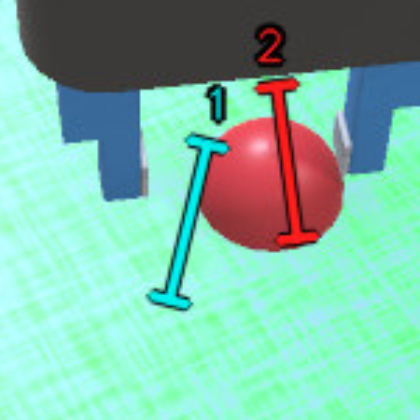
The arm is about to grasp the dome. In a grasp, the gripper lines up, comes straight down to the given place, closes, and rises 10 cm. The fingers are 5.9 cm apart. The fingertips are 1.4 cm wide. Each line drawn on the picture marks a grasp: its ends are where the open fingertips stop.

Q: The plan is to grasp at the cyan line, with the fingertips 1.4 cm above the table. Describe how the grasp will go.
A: A finger hits the dome on the way in.
